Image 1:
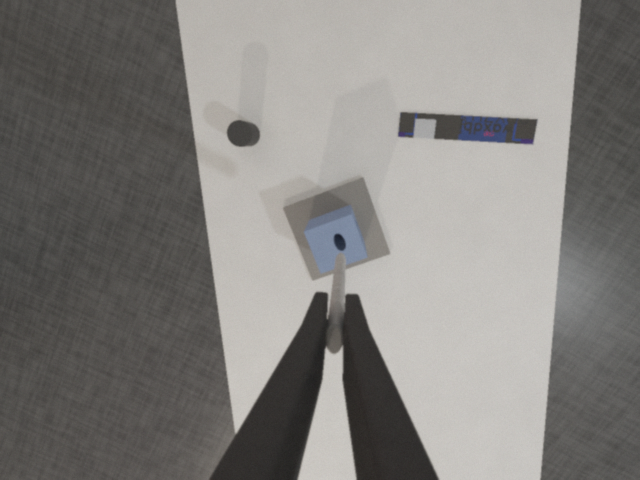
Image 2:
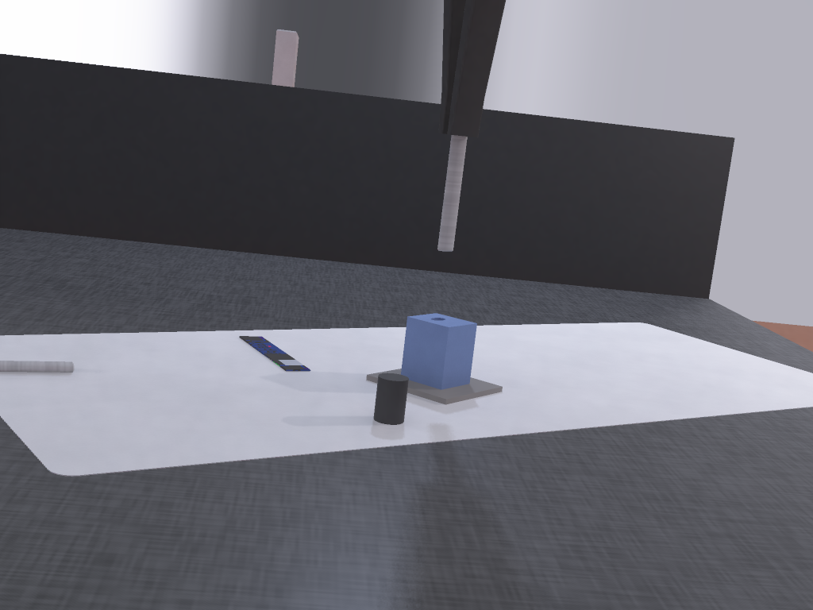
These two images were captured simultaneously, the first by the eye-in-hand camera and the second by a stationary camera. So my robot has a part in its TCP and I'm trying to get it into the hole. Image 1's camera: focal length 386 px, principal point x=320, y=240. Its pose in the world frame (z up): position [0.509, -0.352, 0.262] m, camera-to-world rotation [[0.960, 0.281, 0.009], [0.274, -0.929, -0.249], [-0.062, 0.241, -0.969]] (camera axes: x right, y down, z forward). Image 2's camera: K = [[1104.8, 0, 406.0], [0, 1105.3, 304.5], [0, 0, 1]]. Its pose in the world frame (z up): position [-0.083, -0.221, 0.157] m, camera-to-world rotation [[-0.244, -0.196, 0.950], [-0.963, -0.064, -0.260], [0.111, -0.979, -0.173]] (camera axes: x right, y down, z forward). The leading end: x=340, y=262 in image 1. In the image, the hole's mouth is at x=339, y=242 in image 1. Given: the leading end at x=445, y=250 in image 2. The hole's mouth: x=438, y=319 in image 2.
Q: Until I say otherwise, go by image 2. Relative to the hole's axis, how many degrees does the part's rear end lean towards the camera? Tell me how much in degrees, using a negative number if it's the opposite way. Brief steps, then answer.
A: If it were straight, the part would be seen about 83° from end-on
It's seen about 82° from end-on
Its rear end leans 83 - 82 = 1° nearer to the camera, so its leading end points further from the camera
Answer: 1

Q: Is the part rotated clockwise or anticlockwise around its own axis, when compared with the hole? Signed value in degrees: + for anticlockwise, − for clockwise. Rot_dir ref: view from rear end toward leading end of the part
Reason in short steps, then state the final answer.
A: Across its leading end, its midline runs from x=438, y=250 to x=451, y=251
Matched to the hole, that would run from x=440, y=251 to x=449, y=250
So it's rolled about 23° clockwise
Answer: -23

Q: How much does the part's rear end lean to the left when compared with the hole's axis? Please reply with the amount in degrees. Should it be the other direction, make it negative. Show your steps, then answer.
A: Leading end at x=445, y=250
50 mm back along its center line: x=455, y=164
If it were straight, that would be at x=455, y=164
The difference has a component of 0.4 px to the right
At about 1.76 px/mm, that's 0.4 / 1.76 = 0.2 mm
Its rear end leans asin(0.2 / 50) = 0° that way
Answer: 0

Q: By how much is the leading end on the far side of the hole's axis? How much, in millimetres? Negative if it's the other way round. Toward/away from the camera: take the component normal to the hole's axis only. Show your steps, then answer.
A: Image 2: leading end at x=445, y=250, hole at x=438, y=319
Image 1: leading end at x=340, y=262, hole at x=339, y=242
Let g be the gap along the axis, d the offset away from image 2's camera, and s the offset to the right in image 2
s ≈ -0.6 mm
In image 2 it looks 39.6 mm out along the axis: 0.98 g + 0.18 d = 39.6
In image 1 it looks 0.9 mm across the axis (right is positive): 0.86 d - 0.51 s = 0.9
Solving: g = 40.3 mm, d = 0.7 mm
Answer: 0.7

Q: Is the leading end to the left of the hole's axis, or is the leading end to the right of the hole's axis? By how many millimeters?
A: 0.6 mm left
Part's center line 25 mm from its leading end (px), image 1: x=339, y=279
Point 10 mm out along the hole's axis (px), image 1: x=339, y=246
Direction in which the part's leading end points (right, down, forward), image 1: [0.08, -0.24, 0.97]
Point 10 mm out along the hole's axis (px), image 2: x=440, y=302
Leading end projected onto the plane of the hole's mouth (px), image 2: x=437, y=318
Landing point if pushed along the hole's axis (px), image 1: x=341, y=241
